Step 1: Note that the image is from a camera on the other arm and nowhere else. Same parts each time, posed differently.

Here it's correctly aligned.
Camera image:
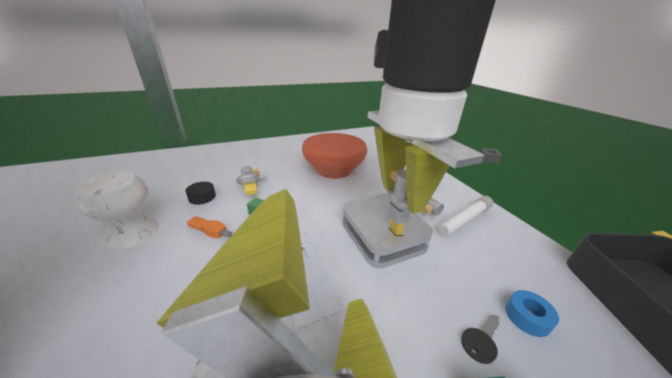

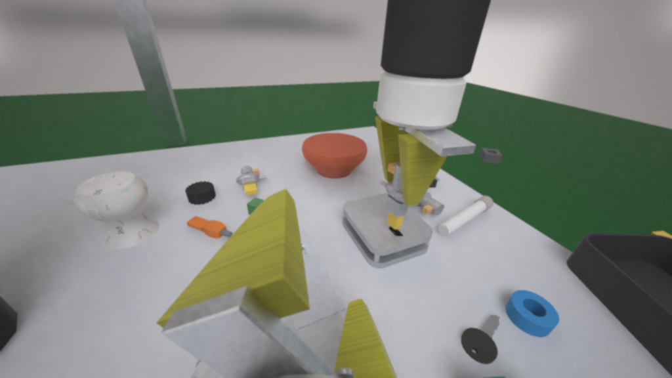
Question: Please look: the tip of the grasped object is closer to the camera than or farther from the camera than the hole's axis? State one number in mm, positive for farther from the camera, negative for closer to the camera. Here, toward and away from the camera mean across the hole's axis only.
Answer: -2.2

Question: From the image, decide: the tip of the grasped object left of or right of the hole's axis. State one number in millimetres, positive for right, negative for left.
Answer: -3.2

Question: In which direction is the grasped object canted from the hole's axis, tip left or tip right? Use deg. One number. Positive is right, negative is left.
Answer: -1.1

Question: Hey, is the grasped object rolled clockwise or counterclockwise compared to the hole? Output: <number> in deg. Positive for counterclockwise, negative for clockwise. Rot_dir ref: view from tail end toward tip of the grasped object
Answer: 8.5

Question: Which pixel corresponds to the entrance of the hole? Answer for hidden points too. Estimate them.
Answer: (395, 231)

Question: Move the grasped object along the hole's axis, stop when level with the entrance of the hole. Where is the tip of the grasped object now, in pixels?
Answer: (391, 231)

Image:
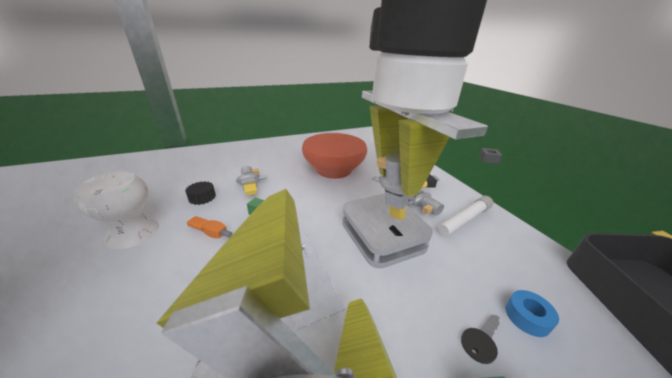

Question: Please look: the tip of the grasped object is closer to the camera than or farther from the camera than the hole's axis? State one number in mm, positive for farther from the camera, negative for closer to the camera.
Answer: -3.3

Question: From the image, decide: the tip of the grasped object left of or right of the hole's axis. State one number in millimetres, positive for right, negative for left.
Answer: -1.3

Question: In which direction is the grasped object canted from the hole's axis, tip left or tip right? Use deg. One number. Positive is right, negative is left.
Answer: 8.1

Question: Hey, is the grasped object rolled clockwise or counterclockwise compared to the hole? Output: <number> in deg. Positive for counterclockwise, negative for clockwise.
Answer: 24.2

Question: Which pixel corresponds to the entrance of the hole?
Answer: (395, 231)

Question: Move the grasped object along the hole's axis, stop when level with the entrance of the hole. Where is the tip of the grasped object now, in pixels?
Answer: (393, 232)

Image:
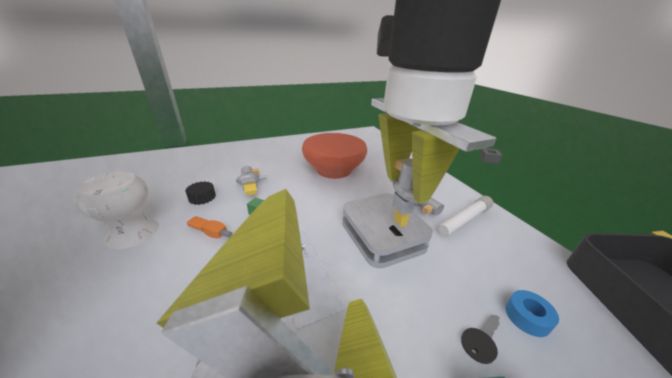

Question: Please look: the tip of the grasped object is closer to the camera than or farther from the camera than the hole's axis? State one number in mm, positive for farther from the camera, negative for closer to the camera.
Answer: -0.2

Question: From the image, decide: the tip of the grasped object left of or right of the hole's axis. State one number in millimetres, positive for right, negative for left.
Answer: 2.2

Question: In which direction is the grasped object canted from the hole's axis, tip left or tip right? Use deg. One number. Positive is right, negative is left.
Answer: -0.6

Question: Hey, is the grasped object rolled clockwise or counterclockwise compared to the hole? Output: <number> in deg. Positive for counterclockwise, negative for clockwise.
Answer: 0.3

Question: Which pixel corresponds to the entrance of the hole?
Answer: (395, 231)

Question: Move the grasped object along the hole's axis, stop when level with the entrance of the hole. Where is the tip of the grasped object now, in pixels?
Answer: (397, 231)

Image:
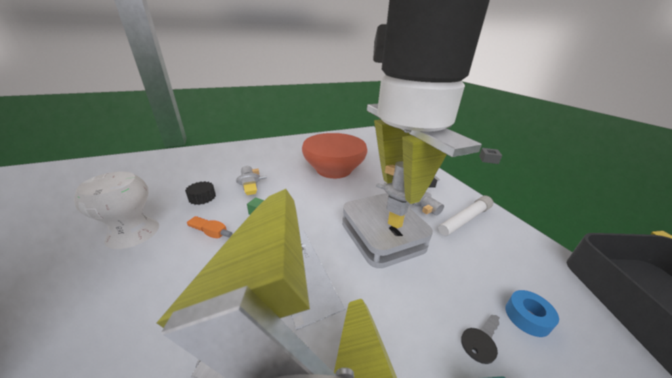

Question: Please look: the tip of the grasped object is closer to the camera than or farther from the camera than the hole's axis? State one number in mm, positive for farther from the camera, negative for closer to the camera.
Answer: 2.7

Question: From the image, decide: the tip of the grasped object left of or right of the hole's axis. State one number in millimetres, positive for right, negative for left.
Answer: -2.3

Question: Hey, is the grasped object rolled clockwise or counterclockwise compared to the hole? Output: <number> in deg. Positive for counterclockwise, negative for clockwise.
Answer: 26.3

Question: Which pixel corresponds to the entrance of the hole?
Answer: (395, 231)

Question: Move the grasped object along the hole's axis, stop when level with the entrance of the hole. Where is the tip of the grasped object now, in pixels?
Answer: (393, 228)

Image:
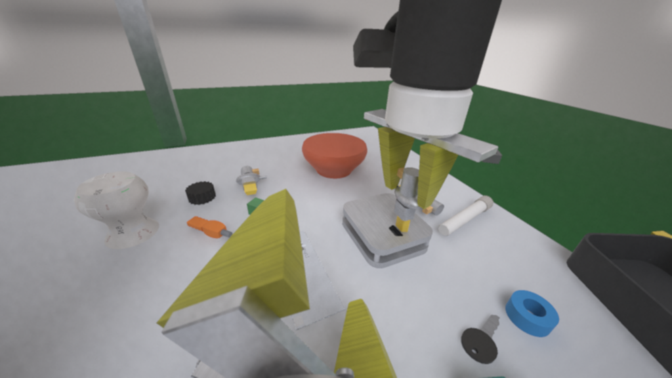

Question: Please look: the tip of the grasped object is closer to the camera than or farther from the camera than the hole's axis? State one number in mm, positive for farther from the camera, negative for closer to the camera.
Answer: 6.0

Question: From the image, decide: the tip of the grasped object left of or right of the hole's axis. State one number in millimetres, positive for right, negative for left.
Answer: 4.6

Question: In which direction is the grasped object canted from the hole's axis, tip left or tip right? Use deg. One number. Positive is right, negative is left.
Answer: 0.0

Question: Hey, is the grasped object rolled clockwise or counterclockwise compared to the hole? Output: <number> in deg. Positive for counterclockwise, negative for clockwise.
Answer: -1.6

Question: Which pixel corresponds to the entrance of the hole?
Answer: (395, 231)

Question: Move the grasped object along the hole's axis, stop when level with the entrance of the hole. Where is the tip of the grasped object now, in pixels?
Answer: (400, 228)

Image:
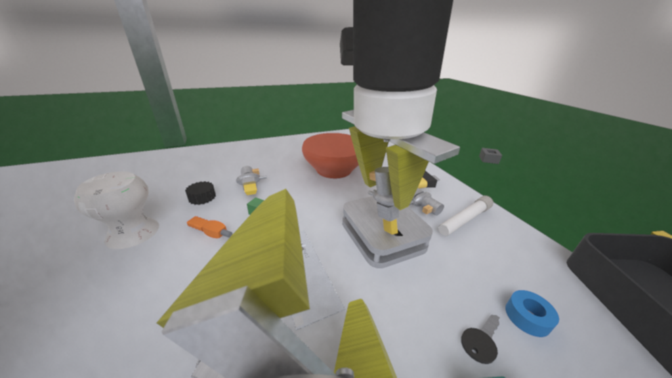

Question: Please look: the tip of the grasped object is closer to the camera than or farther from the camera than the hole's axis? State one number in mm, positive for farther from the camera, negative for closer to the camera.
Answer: -4.2

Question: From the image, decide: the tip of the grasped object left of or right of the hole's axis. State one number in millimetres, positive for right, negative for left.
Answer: -4.7

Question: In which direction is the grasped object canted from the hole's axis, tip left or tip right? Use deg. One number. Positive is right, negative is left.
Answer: 13.6

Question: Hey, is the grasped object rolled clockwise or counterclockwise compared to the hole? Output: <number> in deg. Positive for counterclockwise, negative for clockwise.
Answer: 11.2

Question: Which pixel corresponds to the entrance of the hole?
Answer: (395, 231)

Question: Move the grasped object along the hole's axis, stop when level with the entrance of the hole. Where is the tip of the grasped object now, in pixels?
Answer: (389, 232)

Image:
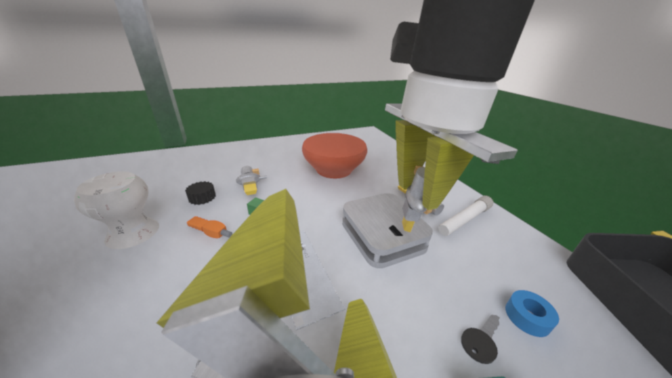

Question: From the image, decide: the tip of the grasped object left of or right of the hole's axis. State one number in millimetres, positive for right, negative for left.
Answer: 8.8

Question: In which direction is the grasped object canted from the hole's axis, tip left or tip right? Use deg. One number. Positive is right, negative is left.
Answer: -5.8

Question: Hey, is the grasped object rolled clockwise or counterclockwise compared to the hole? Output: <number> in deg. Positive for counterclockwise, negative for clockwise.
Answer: -23.7

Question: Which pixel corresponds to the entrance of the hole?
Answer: (395, 231)

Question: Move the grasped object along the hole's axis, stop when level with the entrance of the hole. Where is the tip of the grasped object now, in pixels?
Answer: (404, 233)
